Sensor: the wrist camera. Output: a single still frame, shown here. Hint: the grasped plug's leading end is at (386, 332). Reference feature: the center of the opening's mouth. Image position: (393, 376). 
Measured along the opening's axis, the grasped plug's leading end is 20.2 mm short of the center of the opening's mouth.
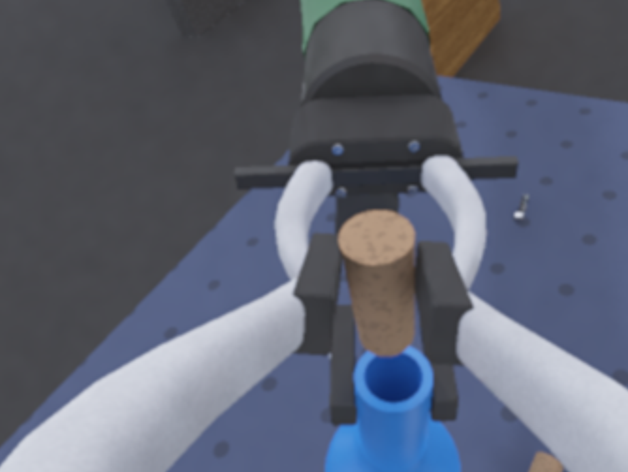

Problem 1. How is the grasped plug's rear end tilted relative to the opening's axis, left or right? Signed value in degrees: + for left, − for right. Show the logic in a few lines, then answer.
Leading end at (386, 332)
30 mm back along its center line: (378, 257)
If it were straight, that would be at (386, 257)
The difference has a component of 7.5 px left
At about 4.23 px/mm, that's 7.5 / 4.23 = 1.8 mm
Its rear end leans asin(1.8 / 30) = 3° that way, so its leading end points right
Answer: +3
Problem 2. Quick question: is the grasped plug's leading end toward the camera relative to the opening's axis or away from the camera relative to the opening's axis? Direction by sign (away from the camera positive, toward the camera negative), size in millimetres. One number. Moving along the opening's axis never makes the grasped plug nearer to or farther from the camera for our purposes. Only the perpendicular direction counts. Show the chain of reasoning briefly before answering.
Leading end at (386, 332), opening at (393, 376)
Gap along the axis ≈ 20.2 mm
Pushed straight in, it lands at (387, 373)
Its miss has a component of 2.1 px away from the camera
Scale that way ≈ 3.01 px/mm
Offset = 2.1 / 3.01 = 0.7 mm
Answer: +0.7
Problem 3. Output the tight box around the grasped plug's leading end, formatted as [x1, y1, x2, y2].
[359, 310, 414, 356]
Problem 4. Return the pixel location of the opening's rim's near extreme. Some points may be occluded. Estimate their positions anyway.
(393, 403)
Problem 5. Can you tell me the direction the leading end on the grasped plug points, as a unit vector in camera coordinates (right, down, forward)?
[0.09, 0.73, 0.67]
